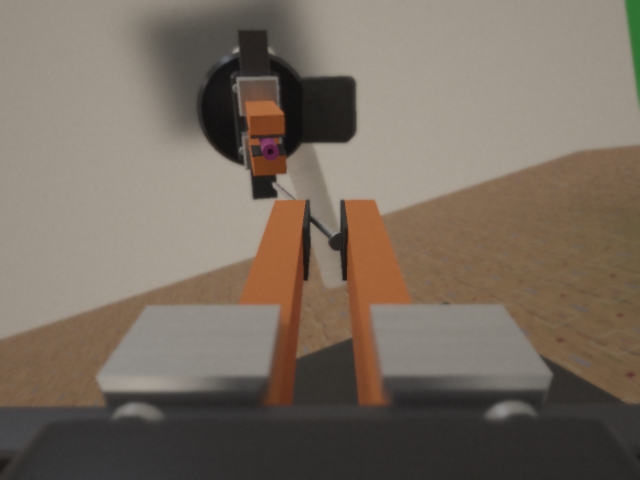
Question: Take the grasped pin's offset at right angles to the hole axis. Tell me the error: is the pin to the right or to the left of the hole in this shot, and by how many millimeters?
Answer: To the left, 1 millimeter
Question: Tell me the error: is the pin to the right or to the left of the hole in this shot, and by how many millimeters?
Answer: To the left, 1 millimeter
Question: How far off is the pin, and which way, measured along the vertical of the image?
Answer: 7 mm toward the bottom
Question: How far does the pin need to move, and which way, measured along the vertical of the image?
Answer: 7 mm toward the top
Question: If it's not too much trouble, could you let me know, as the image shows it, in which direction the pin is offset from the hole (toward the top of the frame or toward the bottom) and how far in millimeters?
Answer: Toward the bottom of the frame, 7 mm
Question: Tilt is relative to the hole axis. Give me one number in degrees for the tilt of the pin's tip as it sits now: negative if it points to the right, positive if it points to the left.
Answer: +12°
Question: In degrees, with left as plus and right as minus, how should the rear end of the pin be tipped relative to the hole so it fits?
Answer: +12°
